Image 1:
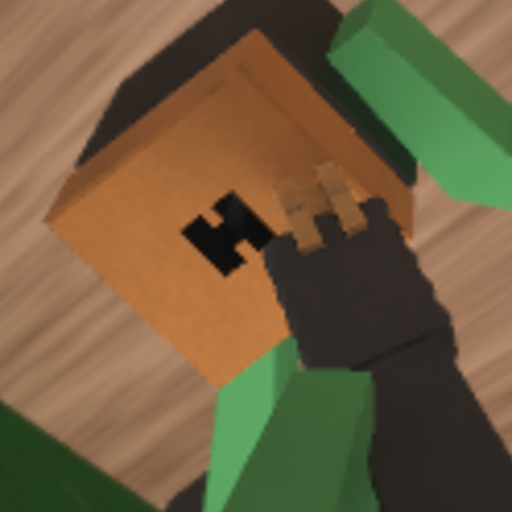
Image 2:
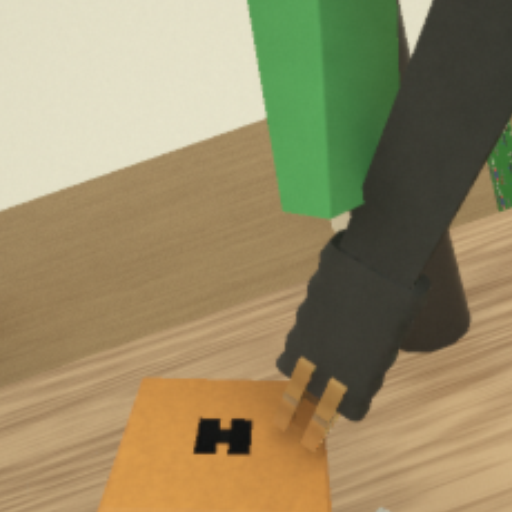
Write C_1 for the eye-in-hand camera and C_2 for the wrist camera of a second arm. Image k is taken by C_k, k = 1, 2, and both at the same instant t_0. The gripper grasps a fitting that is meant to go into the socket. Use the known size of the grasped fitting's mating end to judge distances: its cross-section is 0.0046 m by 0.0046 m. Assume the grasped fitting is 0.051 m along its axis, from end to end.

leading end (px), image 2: [304, 422]
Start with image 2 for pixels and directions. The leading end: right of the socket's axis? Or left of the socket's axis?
right
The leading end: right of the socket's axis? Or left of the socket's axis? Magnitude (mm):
7.4 mm right
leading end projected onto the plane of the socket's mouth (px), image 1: [312, 179]
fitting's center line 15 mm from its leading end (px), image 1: [368, 323]
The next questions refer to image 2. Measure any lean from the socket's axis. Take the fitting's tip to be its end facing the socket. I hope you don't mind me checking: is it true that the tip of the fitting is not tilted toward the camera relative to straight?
Yes
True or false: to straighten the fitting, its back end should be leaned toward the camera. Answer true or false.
false
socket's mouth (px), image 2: [223, 435]
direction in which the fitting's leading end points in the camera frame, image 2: [-0.27, 0.81, 0.52]
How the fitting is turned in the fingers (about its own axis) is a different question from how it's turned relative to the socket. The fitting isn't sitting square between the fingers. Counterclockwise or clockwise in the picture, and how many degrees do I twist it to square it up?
Clockwise, 8°
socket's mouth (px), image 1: [229, 233]
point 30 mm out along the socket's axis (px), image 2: [221, 123]
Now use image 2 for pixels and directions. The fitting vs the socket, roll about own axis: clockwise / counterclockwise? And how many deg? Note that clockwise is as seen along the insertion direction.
29° clockwise
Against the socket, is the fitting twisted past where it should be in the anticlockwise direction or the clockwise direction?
clockwise
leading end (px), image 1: [308, 196]
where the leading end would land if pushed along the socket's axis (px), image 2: [303, 442]
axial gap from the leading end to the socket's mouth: 2.2 mm
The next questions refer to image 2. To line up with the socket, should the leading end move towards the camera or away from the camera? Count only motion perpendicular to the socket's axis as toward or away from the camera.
away
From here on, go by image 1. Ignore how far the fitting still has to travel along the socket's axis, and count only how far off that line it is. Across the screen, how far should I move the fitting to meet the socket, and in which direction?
4.9 mm to the left
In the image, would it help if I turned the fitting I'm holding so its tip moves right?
Yes
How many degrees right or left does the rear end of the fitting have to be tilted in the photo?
21° left.
